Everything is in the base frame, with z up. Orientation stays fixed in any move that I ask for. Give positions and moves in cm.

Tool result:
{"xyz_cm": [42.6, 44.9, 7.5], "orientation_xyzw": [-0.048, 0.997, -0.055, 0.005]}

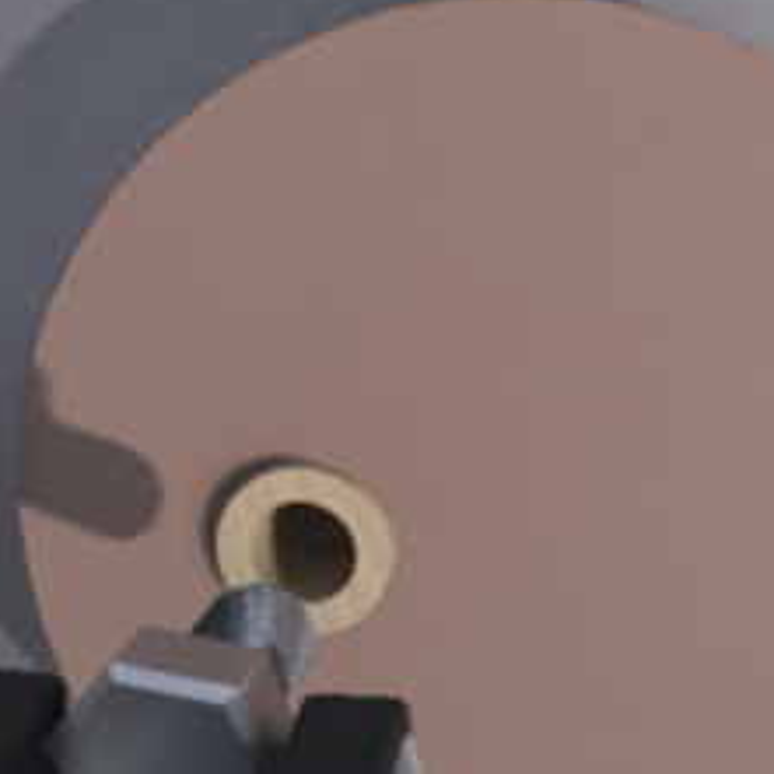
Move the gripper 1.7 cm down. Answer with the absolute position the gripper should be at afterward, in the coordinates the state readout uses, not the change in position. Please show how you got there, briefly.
Now at [42.6, 44.9, 7.5]
Move by [0.0, 0.0, -1.7]
x: 42.6 + 0.0 = 42.6
y: 44.9 + 0.0 = 44.9
z: 7.5 - 1.7 = 5.8
Answer: [42.6, 44.9, 5.8]
